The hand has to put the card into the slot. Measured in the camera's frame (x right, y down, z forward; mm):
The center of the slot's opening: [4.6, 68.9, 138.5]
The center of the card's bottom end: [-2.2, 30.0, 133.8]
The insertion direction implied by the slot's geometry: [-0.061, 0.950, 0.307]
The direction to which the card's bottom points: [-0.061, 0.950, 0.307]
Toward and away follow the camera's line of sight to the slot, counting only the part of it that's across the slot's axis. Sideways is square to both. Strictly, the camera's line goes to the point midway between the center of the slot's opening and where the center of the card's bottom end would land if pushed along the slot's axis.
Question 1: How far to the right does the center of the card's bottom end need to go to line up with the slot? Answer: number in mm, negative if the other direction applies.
9.6
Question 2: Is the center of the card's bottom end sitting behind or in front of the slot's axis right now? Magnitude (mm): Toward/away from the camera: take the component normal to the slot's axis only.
Behind, 7.0 mm
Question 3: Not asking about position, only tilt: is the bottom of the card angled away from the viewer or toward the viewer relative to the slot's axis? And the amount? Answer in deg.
0°
